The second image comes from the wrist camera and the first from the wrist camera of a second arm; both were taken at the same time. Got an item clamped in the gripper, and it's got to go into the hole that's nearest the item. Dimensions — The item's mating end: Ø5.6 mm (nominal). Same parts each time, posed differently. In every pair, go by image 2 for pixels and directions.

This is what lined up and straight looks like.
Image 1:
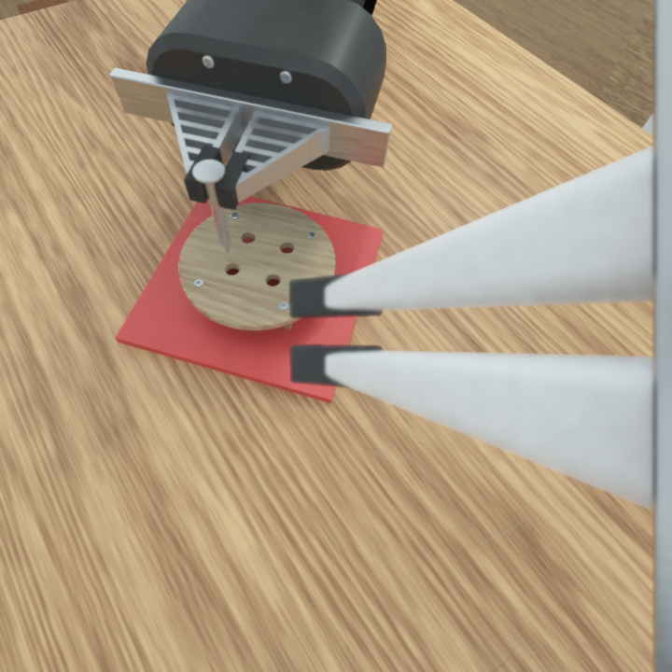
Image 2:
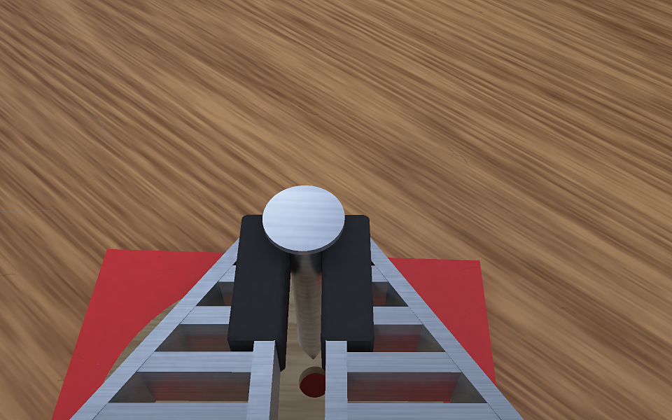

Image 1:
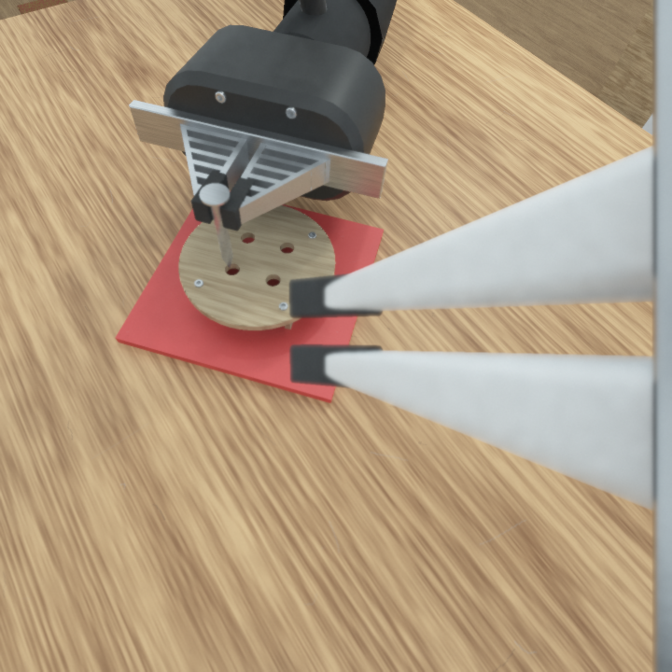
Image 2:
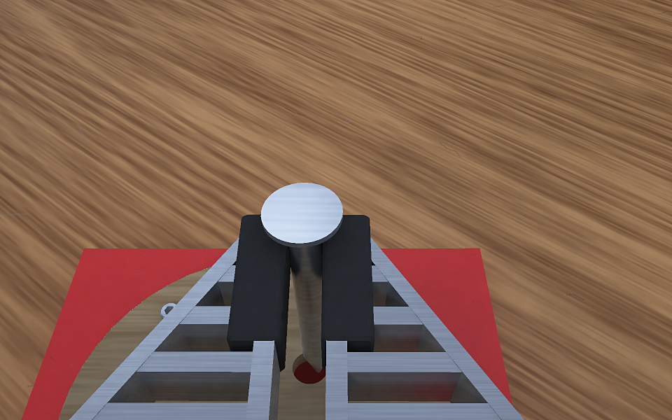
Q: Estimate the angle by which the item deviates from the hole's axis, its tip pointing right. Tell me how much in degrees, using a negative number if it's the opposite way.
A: 2
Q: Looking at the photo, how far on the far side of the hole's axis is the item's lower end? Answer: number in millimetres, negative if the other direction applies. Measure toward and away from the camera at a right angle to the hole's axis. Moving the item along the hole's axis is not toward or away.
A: -1.0

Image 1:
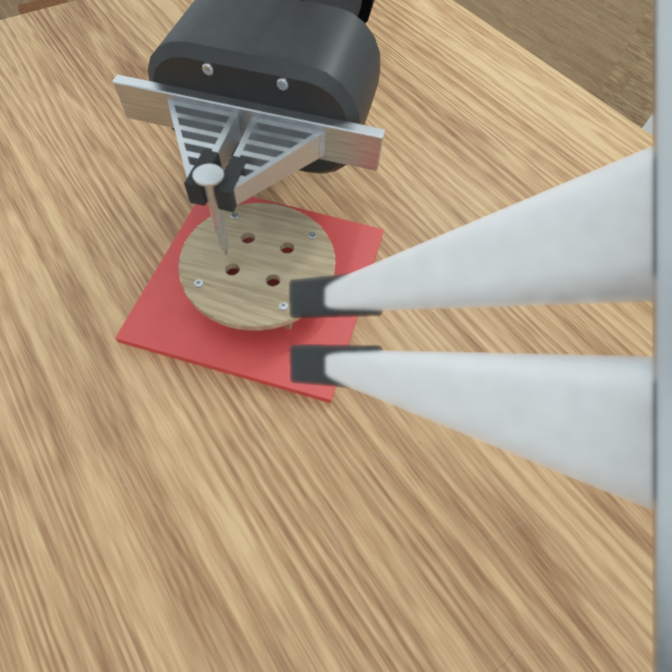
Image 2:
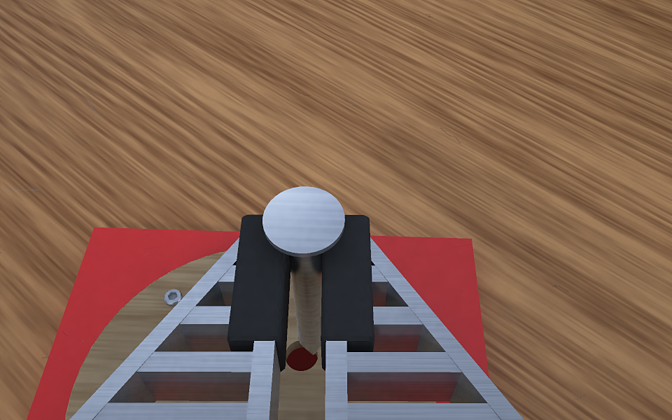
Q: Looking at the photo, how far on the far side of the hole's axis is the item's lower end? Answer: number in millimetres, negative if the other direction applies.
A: -3.1
